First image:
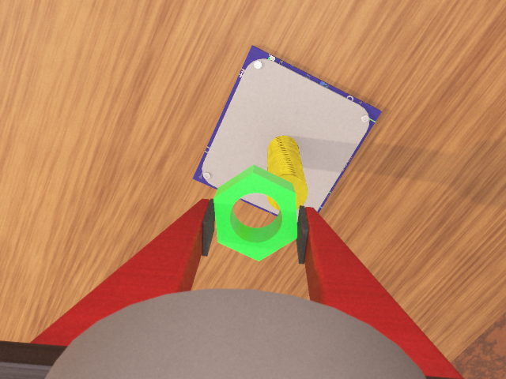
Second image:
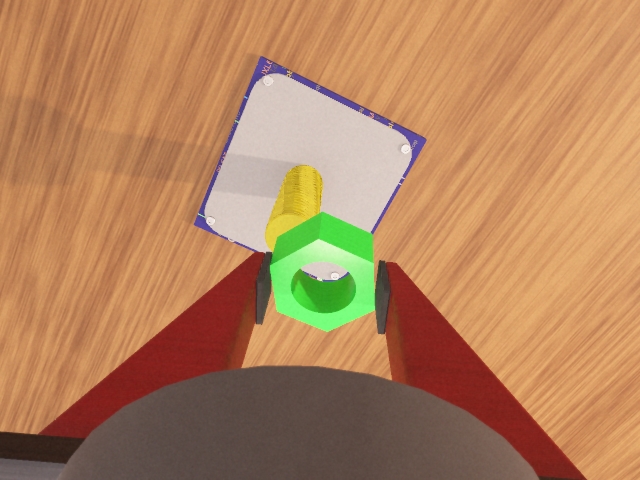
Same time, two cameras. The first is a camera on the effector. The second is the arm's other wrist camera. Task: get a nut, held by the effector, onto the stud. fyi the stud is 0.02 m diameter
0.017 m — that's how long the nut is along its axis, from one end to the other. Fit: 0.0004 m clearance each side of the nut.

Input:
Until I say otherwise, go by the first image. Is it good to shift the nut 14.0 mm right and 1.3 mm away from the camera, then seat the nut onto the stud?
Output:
No. Swing the nut's back end 9° away from the camera, pivoting on its leading end. Then make that move, and guide it straight on.
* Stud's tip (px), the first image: [287, 194]
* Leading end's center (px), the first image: [256, 205]
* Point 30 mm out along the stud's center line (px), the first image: [289, 225]
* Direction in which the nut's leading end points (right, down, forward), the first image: [0.02, -0.25, 0.97]
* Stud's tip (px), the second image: [290, 237]
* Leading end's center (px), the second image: [326, 257]
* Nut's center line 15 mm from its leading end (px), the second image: [323, 284]
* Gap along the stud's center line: 14.7 mm
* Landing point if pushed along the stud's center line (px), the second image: [327, 240]
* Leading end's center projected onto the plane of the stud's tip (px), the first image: [257, 191]
